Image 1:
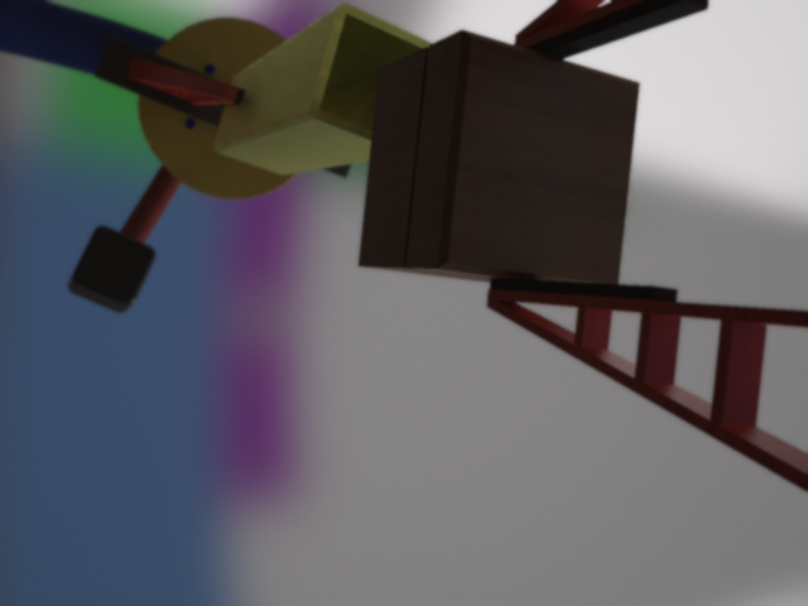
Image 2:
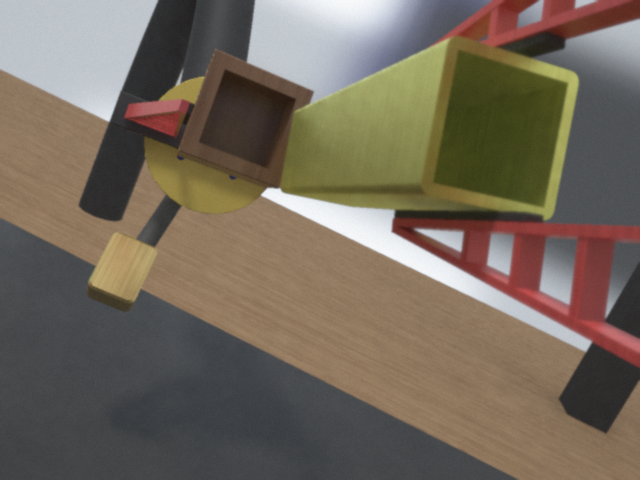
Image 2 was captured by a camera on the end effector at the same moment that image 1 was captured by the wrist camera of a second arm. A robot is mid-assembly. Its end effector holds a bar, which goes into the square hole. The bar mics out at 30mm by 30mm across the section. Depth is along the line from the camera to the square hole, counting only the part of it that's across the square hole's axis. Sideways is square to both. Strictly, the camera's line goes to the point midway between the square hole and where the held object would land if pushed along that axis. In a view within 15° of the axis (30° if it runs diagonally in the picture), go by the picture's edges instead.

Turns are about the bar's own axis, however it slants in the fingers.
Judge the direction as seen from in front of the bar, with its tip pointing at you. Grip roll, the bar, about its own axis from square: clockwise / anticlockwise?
Anticlockwise
